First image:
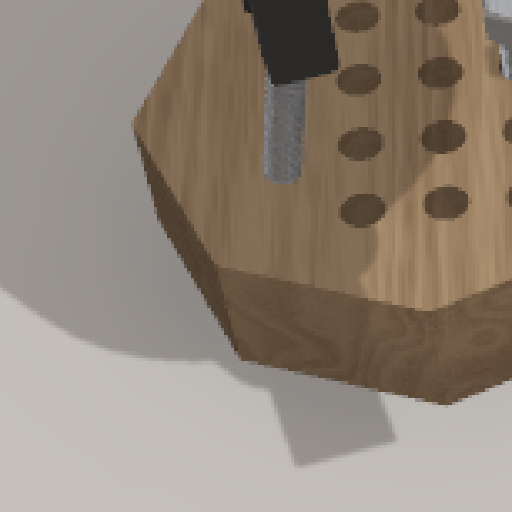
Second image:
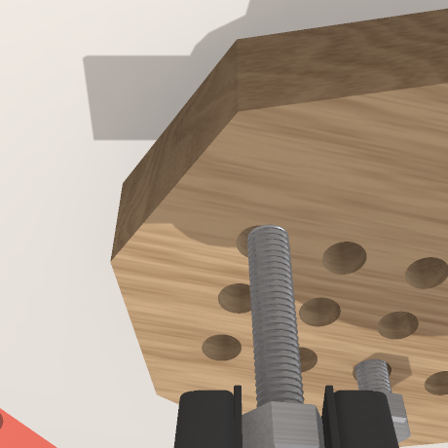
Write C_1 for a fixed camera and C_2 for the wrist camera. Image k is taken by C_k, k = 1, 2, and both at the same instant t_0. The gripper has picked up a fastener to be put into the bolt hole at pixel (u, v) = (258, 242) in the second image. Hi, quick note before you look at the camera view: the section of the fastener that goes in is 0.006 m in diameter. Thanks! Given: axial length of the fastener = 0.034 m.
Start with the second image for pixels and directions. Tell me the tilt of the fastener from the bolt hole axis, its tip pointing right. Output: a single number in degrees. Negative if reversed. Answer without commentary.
-1
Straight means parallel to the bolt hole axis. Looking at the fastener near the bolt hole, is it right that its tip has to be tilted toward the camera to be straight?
No
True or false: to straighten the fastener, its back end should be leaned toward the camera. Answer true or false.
true
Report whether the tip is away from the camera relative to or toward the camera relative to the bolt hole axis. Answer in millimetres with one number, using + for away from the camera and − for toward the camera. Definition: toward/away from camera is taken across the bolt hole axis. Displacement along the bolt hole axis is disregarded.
-10.8
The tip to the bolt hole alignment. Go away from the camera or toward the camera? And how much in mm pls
away, 10.8 mm
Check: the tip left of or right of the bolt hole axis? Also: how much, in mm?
right, 1.4 mm
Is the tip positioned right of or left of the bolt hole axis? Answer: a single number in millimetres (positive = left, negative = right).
-1.4
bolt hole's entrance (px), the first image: (362, 210)
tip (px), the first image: (282, 172)
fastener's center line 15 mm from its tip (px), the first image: (285, 93)
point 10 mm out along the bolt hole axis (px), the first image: (353, 163)
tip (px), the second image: (267, 236)
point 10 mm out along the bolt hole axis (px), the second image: (260, 286)
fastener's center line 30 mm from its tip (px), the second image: (282, 435)
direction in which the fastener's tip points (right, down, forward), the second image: [-0.03, -0.82, 0.57]
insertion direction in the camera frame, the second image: [0.00, -0.68, 0.73]
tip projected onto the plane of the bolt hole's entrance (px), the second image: (265, 188)
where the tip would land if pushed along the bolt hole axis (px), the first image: (294, 224)
